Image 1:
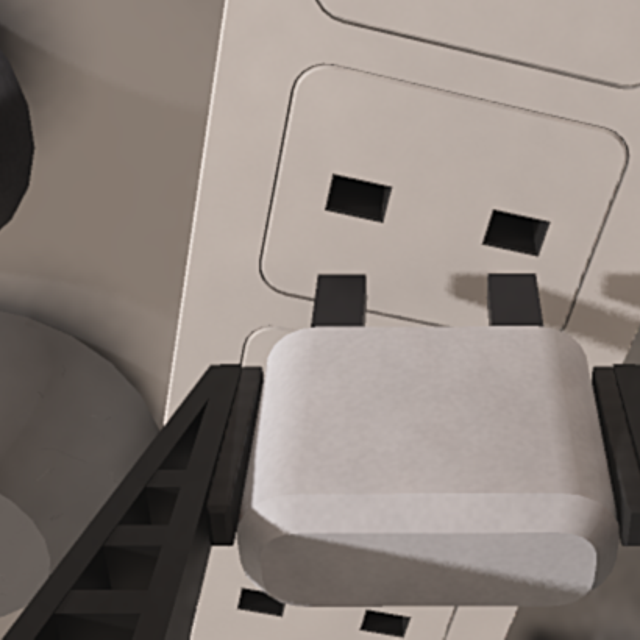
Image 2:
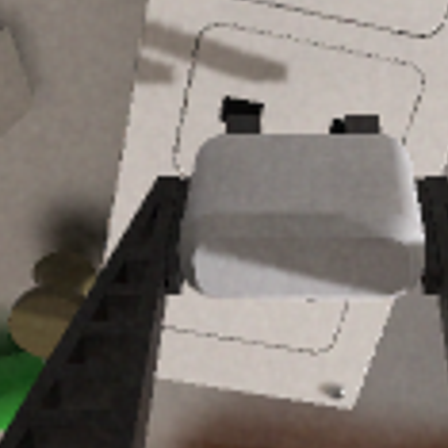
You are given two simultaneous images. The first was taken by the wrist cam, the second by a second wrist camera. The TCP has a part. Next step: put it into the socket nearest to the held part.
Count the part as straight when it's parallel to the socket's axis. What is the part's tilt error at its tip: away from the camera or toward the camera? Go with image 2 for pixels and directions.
The tip is off by 3.0° away from the camera.
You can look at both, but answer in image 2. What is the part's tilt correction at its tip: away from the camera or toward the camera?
The tip needs 3.0° toward the camera.
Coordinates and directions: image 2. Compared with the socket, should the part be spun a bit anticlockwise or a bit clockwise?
clockwise
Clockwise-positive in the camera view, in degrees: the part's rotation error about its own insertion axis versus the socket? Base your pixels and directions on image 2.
-13.7°
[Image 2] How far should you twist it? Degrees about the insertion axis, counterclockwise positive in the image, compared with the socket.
-13.7
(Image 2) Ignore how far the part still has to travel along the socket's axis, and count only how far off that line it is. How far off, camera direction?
5 mm too close to the camera.
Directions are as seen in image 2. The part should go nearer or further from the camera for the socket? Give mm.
Further, 5 mm.
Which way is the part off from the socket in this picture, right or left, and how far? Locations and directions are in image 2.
Right, 1 mm
